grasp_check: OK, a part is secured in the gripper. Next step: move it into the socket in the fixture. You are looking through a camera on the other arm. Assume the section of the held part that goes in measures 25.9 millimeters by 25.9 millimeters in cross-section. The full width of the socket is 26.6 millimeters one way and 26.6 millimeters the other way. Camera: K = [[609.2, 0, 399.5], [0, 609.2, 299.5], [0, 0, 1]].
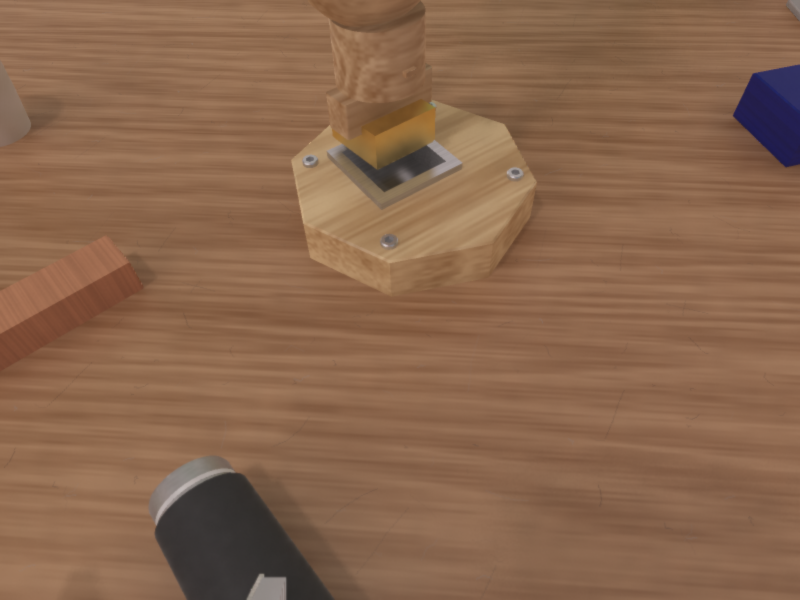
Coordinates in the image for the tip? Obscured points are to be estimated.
(383, 140)

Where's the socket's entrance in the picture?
(393, 156)

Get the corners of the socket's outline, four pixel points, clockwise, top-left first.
(341, 152), (402, 124), (446, 161), (384, 192)

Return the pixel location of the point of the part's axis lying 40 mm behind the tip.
(377, 29)

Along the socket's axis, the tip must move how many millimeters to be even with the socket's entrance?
2.8 mm

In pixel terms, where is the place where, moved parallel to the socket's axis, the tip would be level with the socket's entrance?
(383, 147)

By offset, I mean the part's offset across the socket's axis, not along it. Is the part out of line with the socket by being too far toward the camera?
No

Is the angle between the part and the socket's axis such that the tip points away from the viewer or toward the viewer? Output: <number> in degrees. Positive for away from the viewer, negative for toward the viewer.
-4

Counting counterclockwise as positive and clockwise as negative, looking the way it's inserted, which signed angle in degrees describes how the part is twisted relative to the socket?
4°
